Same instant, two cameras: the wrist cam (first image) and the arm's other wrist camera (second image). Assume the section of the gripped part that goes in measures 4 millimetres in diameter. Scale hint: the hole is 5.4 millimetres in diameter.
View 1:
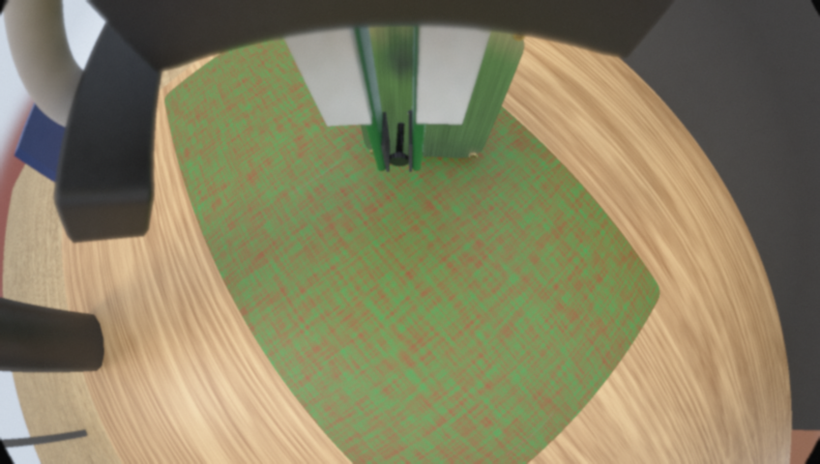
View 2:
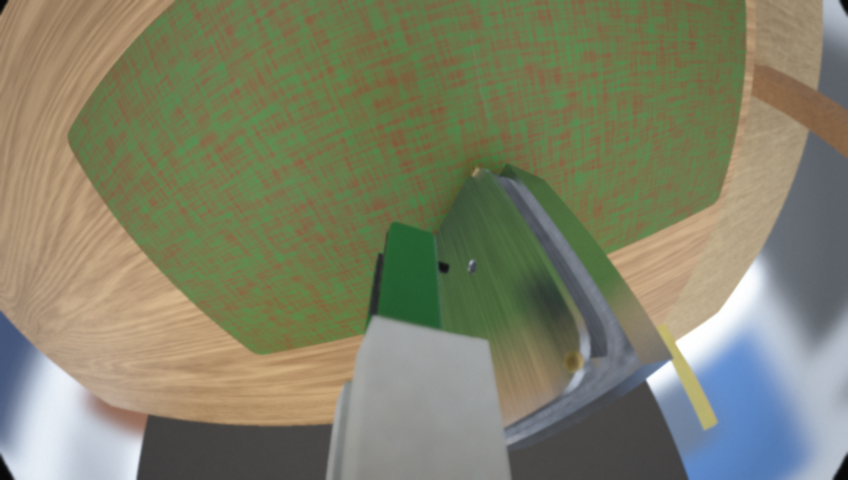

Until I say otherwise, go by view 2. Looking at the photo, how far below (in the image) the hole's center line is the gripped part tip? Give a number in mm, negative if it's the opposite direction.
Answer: 2.7
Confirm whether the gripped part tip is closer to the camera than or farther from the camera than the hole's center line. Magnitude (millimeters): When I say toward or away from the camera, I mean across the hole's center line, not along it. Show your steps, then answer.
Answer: View 2: tip at (447, 268), hole at (472, 267)
View 1: tip at (401, 124), hole at (412, 113)
Let g be the gap along the axis, d the offset away from view 2's camera, and s the offset downward in view 2
s ≈ 2.7 mm
In view 2 it looks 8.7 mm out along the axis: 0.86 g + 0.51 d - 0.01 s = 8.7
In view 1 it looks -5.8 mm across the axis (right is positive): 0.63 d + 0.78 s = -5.8
Solving: g = 17.6 mm, d = -12.5 mm
So: closer, 12.5 mm
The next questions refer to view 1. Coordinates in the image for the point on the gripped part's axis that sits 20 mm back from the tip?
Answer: (399, 158)
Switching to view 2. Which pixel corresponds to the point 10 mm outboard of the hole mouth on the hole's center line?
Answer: (451, 262)
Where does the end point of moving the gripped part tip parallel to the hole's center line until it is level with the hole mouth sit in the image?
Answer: (486, 276)
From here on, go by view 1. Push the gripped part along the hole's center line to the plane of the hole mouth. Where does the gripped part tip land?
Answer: (402, 99)
